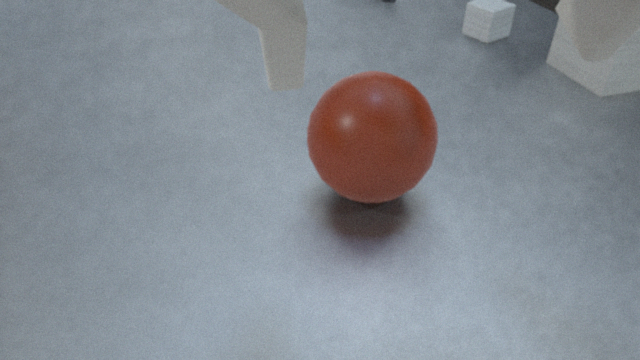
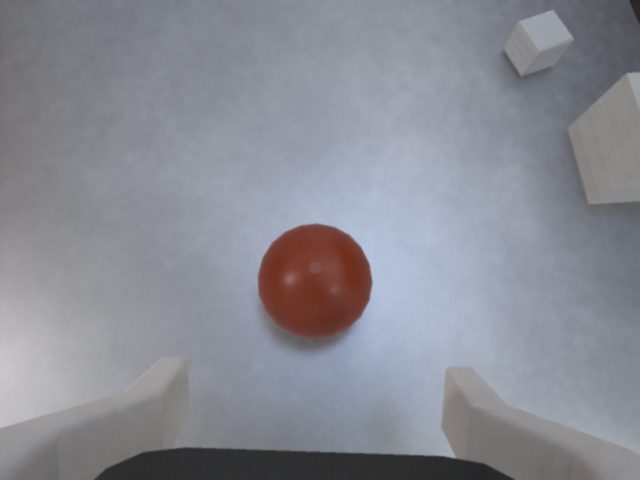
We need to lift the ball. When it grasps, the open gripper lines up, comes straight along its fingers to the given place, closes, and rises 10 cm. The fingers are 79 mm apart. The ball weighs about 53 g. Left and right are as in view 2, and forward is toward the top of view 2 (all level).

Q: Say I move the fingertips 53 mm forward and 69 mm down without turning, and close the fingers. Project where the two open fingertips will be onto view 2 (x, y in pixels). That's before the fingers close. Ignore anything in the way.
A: (238, 272) and (393, 277)

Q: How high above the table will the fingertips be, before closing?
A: 19 mm

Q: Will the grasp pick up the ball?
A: Yes.

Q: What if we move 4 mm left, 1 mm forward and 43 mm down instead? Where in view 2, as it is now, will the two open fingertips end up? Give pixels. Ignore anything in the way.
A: (211, 382) and (402, 388)

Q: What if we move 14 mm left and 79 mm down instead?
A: (209, 380) and (368, 385)

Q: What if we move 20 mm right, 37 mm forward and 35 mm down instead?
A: (270, 292) and (458, 298)

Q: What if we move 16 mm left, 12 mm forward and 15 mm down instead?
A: (160, 353) and (383, 360)

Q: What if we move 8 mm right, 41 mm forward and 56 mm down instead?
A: (250, 291) and (417, 296)

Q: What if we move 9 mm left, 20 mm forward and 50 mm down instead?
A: (207, 336) and (385, 342)

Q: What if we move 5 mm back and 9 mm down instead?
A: (195, 406) and (436, 414)

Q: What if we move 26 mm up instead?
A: (157, 397) and (474, 408)
